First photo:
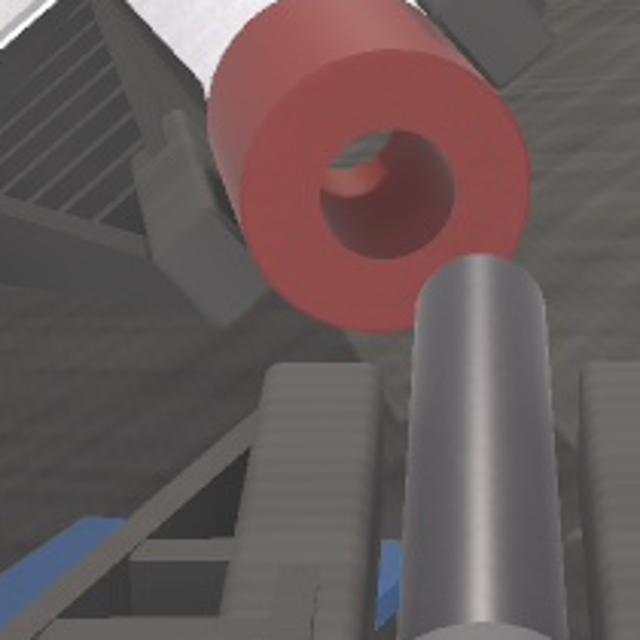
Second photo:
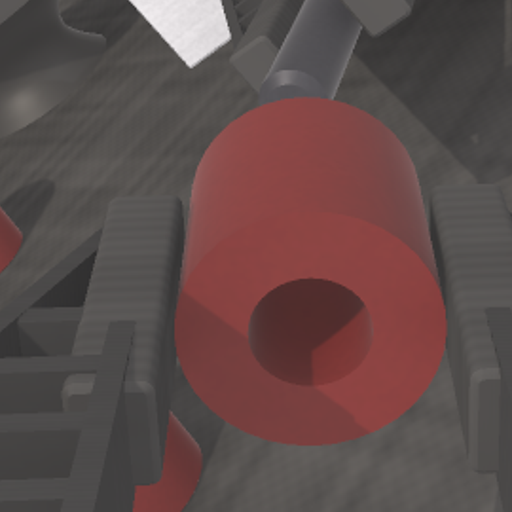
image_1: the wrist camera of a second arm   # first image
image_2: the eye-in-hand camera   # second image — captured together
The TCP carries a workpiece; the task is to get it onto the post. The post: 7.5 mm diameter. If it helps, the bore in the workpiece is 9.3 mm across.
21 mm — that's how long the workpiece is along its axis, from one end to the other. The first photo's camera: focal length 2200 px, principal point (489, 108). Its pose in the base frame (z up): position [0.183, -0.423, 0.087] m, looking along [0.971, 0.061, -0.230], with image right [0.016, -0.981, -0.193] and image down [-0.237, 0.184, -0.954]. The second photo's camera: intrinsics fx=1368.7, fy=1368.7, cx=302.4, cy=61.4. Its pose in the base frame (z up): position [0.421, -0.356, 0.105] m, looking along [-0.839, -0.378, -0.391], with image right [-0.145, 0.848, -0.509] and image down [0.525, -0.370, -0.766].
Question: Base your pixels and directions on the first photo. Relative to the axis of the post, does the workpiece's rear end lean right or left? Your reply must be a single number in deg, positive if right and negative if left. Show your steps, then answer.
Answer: Leading end at (387, 194)
20 mm back along its center line: (340, 116)
If it were straight, that would be at (397, 94)
The difference has a component of 56.1 px left
At about 13.14 px/mm, that's 56.1 / 13.14 = 4.3 mm
Its rear end leans asin(4.3 / 20) = 12° that way, so its leading end points right
Final answer: -12
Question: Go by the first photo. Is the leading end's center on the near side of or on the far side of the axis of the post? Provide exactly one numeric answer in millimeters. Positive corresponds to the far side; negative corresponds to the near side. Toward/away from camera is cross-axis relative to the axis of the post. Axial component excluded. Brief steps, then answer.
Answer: The first photo: leading end at (387, 194), post at (480, 304)
The second photo: leading end at (305, 200), post at (291, 106)
Let g be the gap along the axis, d the offset away from the first photo's camera, and s the offset to the right in the first photo
s ≈ -6.1 mm
In the first photo it looks 7.5 mm out along the axis: 0.43 g - 0.9 d - 0.05 s = 7.5
In the second photo it looks 7.0 mm out along the axis: 0.51 g + 0.35 d + 0.79 s = 7.0
Solving: g = 21.6 mm, d = 2.3 mm
Final answer: 2.3
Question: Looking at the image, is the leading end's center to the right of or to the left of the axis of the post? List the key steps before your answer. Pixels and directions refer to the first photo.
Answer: Leading end at (387, 194), post at (480, 304)
Gap along the axis ≈ 21.7 mm
Pushed straight on, it lands at (374, 336)
Its miss has a component of 104.7 px left
Scale that way ≈ 17.16 px/mm
Offset = 104.7 / 17.16 = 6.1 mm
Final answer: left
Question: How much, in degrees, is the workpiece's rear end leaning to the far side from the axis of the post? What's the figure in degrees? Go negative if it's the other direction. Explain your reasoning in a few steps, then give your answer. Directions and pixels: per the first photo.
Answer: Leading end at (387, 194)
20 mm back along its center line: (340, 116)
If it were straight, that would be at (397, 94)
The difference has a component of 22.2 px to the far side
At about 12.31 px/mm, that's 22.2 / 12.31 = 1.8 mm
Its rear end leans asin(1.8 / 20) = 5° that way, so its leading end points to the near side
Final answer: 5
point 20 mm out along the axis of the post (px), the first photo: (479, 176)
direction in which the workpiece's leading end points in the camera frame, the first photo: [0.22, 0.26, -0.94]
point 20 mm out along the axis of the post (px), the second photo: (244, 208)
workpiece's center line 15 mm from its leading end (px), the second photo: (309, 289)
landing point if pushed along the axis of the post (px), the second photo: (348, 90)
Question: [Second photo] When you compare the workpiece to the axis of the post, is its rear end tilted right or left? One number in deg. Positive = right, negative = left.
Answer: 10
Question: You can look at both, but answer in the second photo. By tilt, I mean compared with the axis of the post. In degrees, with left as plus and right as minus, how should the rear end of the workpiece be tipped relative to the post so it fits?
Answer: +10°
